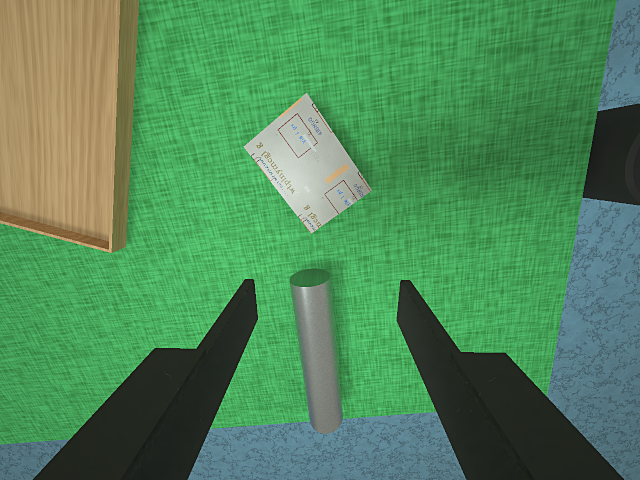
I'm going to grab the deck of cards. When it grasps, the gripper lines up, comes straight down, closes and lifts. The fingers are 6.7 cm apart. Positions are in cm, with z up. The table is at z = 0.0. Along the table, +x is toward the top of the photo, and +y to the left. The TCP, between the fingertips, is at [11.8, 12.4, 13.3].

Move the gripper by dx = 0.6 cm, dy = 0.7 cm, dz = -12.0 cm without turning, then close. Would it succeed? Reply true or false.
false

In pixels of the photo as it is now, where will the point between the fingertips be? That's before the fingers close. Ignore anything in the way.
[318, 225]
